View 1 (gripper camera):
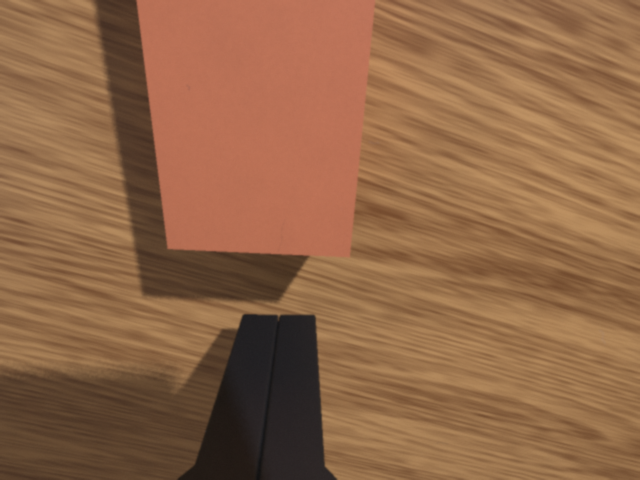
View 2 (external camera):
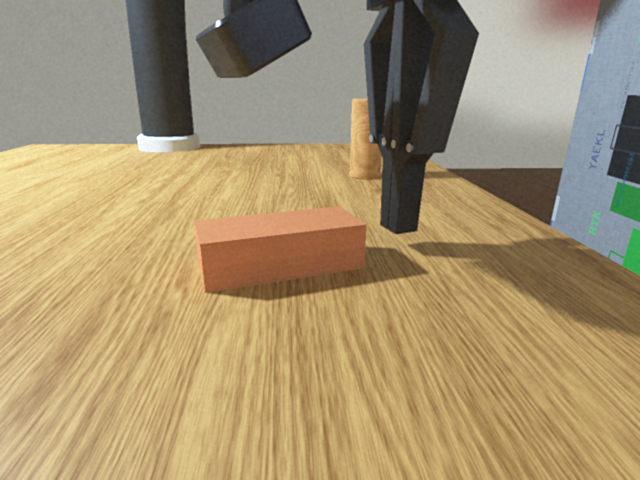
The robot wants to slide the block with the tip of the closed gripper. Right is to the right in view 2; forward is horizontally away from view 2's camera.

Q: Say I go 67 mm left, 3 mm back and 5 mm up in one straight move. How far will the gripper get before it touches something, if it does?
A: About 28 mm
